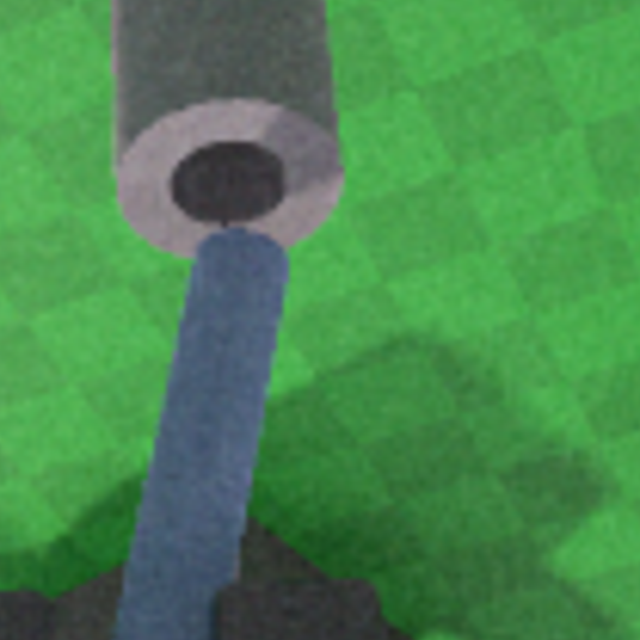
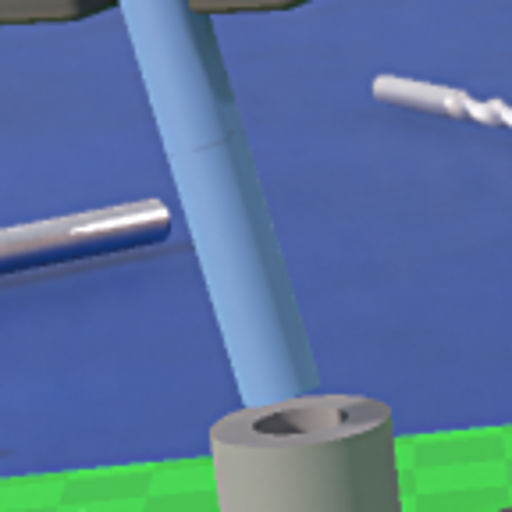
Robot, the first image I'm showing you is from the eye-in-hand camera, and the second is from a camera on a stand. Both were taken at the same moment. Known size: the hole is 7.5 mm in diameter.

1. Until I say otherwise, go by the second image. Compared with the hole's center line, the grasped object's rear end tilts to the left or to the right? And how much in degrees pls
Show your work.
Tip at (282, 394)
30 mm back along its center line: (165, 12)
If it were straight, that would be at (234, 0)
The difference has a component of 70.2 px to the left
At about 13.51 px/mm, that's 70.2 / 13.51 = 5.2 mm
Its rear end leans asin(5.2 / 30) = 10° that way, so its tip points to the right
So: 10° left
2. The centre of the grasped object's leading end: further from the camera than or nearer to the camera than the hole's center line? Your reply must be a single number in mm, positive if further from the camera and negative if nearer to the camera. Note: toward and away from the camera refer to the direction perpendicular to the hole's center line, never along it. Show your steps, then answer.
The second image: tip at (282, 394), hole at (300, 420)
The first image: tip at (241, 262), hole at (229, 184)
Let g be the gap along the axis, d the offset away from the second image's camera, and s the offset to the right in the second image
s ≈ -1.1 mm
In the second image it looks 2.2 mm out along the axis: 0.97 g + 0.26 d = 2.2
In the first image it looks 5.0 mm out along the axis: 0.71 g - 0.65 d - 0.29 s = 5.0
Solving: g = 3.2 mm, d = -3.7 mm
So: -3.7
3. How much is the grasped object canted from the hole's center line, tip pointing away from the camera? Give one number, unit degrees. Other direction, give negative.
-5
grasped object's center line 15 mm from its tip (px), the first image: (205, 444)
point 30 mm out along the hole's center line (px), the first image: (255, 567)
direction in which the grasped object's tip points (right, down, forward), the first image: [0.21, -0.79, 0.57]
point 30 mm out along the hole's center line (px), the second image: (254, 35)
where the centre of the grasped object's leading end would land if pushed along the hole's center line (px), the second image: (287, 434)
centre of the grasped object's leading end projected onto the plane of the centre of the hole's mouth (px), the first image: (239, 225)
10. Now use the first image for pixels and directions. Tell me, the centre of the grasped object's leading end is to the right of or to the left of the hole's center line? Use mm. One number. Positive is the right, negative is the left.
0.4
